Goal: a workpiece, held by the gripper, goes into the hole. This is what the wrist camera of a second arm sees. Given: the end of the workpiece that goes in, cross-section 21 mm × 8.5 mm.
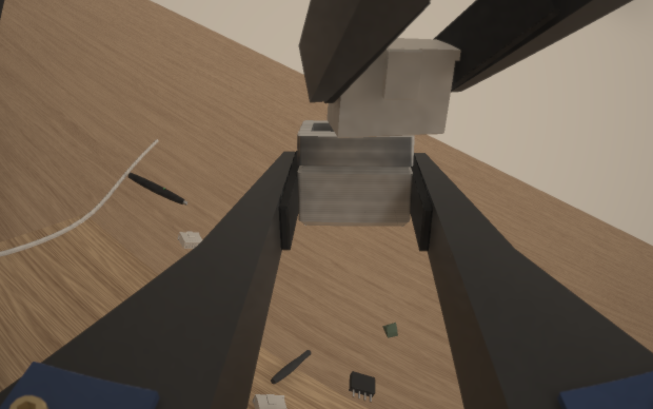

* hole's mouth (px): (355, 127)
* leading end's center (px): (385, 127)
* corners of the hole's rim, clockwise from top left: (313, 122), (397, 123), (400, 132), (310, 131)
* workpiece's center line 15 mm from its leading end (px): (393, 51)
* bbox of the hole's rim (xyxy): [310, 122, 400, 132]
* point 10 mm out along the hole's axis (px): (356, 87)
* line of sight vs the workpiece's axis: 69 degrees
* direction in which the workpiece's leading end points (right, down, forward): [-0.07, 0.94, 0.32]
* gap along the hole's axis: 6.0 mm
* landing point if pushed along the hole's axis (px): (384, 157)
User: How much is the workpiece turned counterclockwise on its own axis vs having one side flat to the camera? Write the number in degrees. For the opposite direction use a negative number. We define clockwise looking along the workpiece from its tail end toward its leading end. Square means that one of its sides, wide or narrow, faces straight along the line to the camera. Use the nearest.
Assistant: 22
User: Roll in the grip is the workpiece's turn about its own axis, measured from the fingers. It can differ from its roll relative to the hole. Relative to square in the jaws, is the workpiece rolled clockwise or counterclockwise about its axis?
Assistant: clockwise
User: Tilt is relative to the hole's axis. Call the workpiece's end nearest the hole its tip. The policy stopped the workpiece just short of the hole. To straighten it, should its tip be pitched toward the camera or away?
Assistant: Its tip should be pitched toward the camera.
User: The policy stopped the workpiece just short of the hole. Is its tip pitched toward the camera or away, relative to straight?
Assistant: Its tip is pitched away from the camera.
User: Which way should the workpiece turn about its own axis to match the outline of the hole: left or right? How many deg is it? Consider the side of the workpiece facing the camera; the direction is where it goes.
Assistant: left, 16 degrees
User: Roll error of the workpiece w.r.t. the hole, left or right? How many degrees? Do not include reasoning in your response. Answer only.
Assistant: right, 16 degrees
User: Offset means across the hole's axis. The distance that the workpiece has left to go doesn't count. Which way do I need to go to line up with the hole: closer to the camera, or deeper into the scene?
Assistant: Deeper into the scene.
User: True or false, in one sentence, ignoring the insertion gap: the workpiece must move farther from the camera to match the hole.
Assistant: True, it must move farther from the camera.
